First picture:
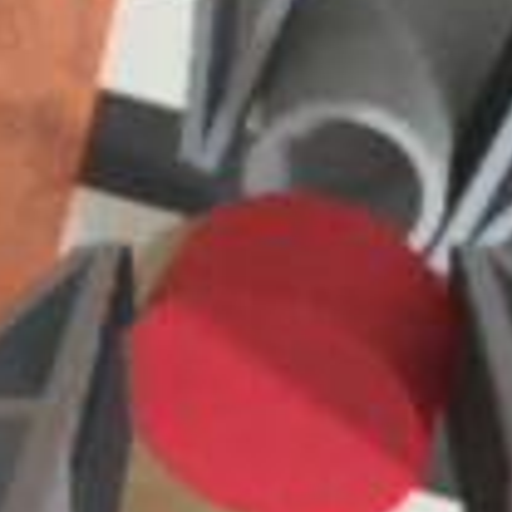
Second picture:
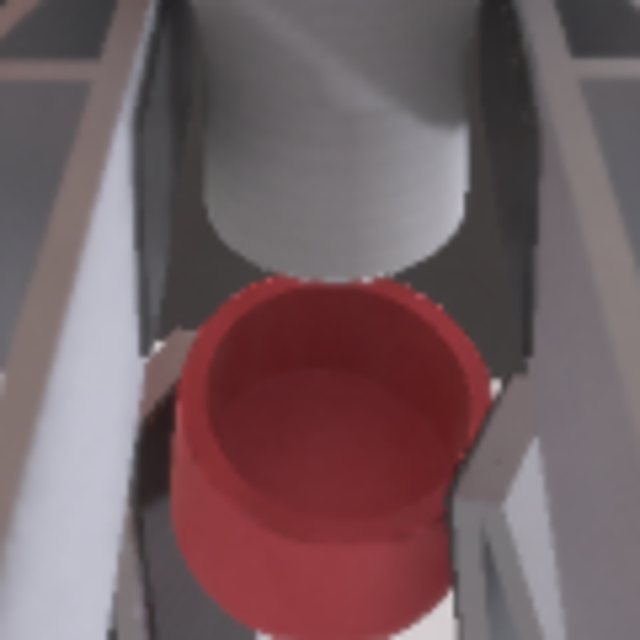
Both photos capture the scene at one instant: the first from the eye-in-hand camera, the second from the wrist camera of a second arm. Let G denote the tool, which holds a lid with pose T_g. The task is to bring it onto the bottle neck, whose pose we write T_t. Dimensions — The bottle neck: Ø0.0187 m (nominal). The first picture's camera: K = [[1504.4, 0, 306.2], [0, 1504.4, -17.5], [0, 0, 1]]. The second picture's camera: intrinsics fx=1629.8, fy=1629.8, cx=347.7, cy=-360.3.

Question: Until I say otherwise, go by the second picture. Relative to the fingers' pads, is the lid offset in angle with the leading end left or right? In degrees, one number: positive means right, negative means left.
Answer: 18
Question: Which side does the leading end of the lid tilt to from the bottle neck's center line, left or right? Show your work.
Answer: Leading end at (338, 394)
10 mm back along its center line: (325, 478)
If it were straight, that would be at (338, 499)
The difference has a component of 12.8 px left
At about 12.75 px/mm, that's 12.8 / 12.75 = 1.0 mm
Its back end leans asin(1.0 / 10) = 6° that way, so its leading end points right
So: Right
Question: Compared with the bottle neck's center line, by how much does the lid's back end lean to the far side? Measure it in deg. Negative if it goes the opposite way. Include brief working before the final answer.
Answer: Leading end at (338, 394)
10 mm back along its center line: (325, 478)
If it were straight, that would be at (338, 499)
The difference has a component of 18.1 px to the far side
At about 10.12 px/mm, that's 18.1 / 10.12 = 1.8 mm
Its back end leans asin(1.8 / 10) = 10° that way, so its leading end points to the near side
So: 10
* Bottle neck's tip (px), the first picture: (341, 192)
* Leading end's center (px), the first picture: (313, 311)
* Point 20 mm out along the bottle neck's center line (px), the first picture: (309, 319)
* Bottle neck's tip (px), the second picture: (335, 198)
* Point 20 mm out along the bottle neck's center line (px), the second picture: (335, 422)
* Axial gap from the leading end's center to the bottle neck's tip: 17.9 mm
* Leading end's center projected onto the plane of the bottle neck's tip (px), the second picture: (339, 193)
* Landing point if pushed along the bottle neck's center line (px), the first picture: (341, 199)
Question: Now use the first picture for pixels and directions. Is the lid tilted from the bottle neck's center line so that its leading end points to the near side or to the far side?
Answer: Near side
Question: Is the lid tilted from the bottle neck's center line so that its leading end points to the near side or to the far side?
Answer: Near side
